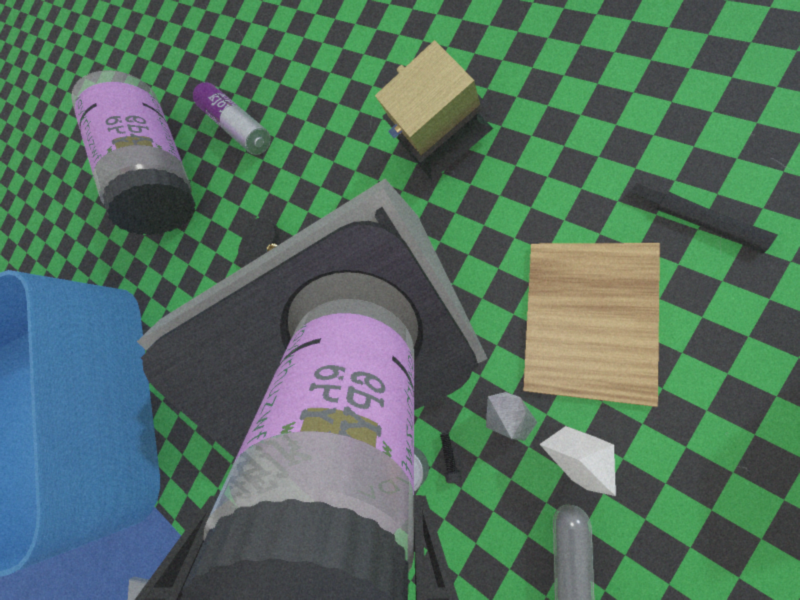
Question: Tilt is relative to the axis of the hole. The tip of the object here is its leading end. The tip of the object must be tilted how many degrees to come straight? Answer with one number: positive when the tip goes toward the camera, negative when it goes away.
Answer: -2°

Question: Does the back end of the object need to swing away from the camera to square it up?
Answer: No

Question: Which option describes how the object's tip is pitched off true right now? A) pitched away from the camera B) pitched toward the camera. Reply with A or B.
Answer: B

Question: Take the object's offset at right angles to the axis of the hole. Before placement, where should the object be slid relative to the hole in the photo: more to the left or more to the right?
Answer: It should be slid more to the left.

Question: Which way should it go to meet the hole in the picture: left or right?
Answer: Left

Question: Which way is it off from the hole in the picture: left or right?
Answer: Right

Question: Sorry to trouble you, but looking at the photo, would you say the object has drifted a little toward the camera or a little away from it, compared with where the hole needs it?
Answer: away

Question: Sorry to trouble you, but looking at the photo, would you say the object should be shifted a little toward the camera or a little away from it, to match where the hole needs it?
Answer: toward

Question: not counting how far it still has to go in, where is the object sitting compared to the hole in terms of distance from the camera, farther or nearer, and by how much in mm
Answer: farther, 5 mm
